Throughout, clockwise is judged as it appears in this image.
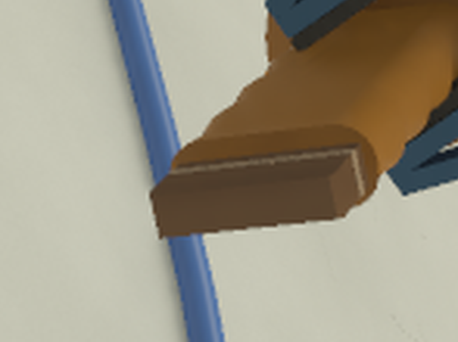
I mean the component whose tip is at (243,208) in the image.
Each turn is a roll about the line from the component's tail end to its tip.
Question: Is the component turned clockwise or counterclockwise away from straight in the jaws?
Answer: Clockwise

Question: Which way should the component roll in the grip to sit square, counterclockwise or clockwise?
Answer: Counterclockwise

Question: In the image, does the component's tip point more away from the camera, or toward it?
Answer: Toward
